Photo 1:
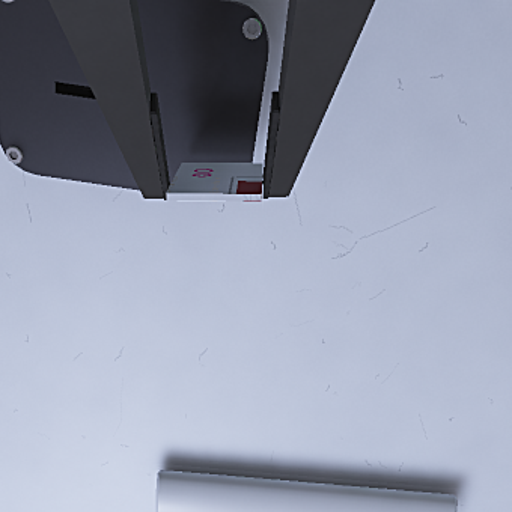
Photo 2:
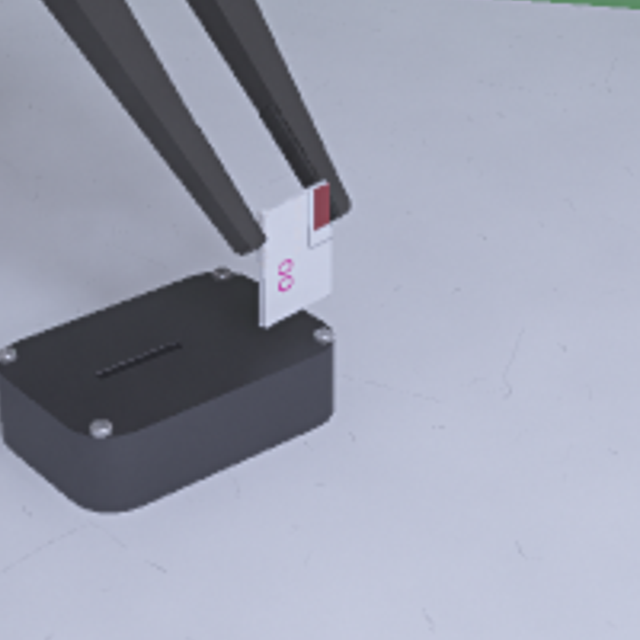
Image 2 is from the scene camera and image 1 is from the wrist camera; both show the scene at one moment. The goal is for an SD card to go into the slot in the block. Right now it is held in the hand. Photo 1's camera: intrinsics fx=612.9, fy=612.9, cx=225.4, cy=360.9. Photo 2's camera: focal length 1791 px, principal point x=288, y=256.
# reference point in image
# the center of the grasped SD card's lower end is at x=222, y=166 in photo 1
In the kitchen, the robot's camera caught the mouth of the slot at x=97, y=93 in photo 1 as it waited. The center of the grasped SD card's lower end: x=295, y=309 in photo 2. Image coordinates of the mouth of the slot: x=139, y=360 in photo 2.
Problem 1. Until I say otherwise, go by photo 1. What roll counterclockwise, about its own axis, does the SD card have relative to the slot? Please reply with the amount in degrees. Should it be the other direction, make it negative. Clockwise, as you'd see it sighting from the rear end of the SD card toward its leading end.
+8
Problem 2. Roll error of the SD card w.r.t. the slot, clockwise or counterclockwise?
counterclockwise
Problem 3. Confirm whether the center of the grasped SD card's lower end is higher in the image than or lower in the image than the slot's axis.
lower
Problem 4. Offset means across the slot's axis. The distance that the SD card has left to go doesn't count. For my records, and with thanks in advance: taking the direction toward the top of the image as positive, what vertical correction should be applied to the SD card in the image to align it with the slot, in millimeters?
+18.7 mm
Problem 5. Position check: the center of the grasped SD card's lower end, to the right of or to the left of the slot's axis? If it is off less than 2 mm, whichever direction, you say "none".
right
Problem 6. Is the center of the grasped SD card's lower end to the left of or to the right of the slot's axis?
right
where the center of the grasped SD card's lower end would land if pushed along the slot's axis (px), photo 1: x=223, y=161
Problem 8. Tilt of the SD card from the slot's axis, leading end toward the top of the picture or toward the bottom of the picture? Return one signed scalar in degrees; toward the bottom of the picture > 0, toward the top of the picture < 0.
0
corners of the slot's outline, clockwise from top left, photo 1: x=55, y=81, x=139, y=94, x=139, y=105, x=55, y=92
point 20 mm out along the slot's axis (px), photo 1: x=79, y=104
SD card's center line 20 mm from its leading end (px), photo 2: x=294, y=239
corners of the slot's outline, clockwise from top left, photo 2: x=94, y=374, x=177, y=341, x=183, y=346, x=101, y=379
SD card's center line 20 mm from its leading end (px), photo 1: x=217, y=184
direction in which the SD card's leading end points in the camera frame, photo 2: [0.01, 0.89, 0.46]
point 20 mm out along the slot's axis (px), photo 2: x=135, y=290
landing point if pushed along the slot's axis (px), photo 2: x=296, y=331
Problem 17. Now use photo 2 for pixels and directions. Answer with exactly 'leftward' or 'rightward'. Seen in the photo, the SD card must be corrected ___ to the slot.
leftward
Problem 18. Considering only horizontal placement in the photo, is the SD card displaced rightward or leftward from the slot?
It's displaced rightward.
